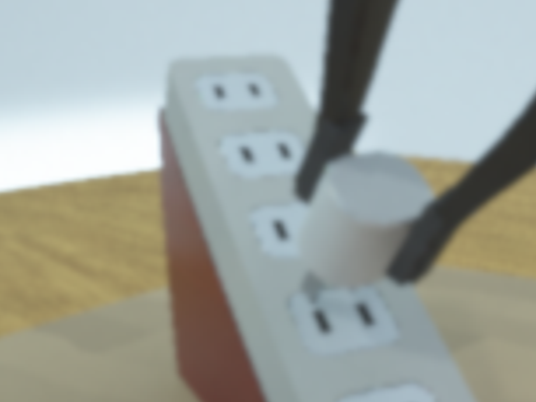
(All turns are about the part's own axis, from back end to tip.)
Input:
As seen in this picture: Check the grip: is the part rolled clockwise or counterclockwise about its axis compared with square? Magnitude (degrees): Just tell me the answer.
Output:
19.2° clockwise
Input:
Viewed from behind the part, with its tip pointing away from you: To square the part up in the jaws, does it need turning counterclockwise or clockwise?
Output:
Counterclockwise
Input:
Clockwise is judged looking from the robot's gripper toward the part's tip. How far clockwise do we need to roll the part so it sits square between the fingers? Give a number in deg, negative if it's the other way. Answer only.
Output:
-19.2
